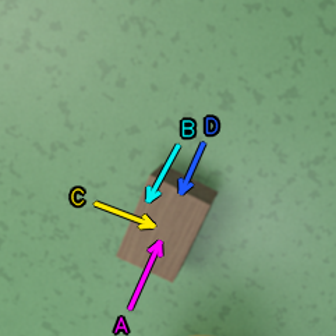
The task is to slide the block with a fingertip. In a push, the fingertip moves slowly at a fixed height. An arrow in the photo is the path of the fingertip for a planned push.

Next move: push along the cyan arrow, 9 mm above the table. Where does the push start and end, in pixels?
From (178, 146) to (148, 200)

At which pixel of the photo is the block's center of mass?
(167, 224)

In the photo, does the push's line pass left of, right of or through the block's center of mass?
Left of it

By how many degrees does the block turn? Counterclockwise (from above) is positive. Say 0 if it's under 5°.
30
